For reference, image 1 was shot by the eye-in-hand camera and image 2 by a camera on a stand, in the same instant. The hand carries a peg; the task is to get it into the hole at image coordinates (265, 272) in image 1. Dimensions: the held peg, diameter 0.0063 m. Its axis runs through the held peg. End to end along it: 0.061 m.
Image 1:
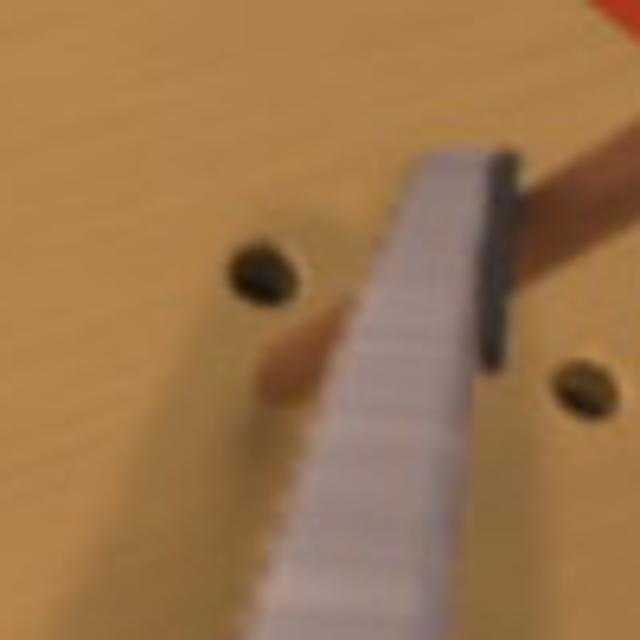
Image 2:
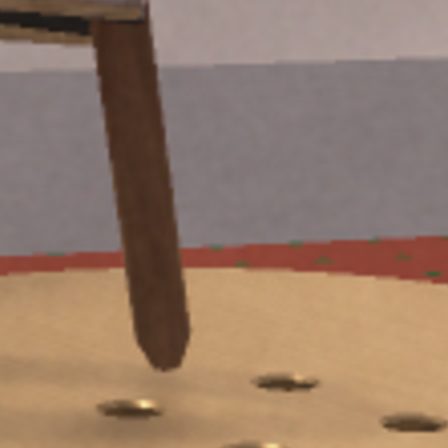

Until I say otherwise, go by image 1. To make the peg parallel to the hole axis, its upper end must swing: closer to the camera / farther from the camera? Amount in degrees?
4° farther
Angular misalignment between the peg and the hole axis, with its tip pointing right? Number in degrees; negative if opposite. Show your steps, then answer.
Tip at [269, 387]
30 mm back along its center line: [474, 269]
If it were straight, that would be at [362, 183]
The difference has a component of 137.4 px right
At about 13.72 px/mm, that's 137.4 / 13.72 = 10.0 mm
Its upper end leans asin(10.0 / 30) = 19° that way, so its tip points left
Answer: -19
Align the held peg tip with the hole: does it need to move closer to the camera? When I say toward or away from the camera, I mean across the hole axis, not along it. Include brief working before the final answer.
Image 1: tip at [269, 387], hole at [265, 272]
Image 2: tip at [166, 362], hole at [285, 382]
Let g be the gap along the axis, d the offset away from image 1's camera, and s the offset to the right in image 1
s ≈ 4.2 mm
In image 1 it looks -8.8 mm out along the axis: 0.59 g + 0.81 d - 0.01 s = -8.8
In image 2 it looks 1.9 mm out along the axis: 0.97 g - 0.04 d - 0.24 s = 1.9
Solving: g = 2.5 mm, d = -12.6 mm
Answer: No
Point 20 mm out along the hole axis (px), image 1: [321, 140]
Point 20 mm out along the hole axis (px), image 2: [290, 206]
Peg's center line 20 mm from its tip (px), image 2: [145, 206]
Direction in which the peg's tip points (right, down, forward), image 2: [0.13, 0.84, 0.53]
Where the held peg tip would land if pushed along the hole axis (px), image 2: [166, 383]
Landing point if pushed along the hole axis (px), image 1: [263, 401]
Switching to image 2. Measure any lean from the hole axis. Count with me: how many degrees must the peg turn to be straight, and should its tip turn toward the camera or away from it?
19 degrees, toward the camera.
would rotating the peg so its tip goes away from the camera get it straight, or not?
no
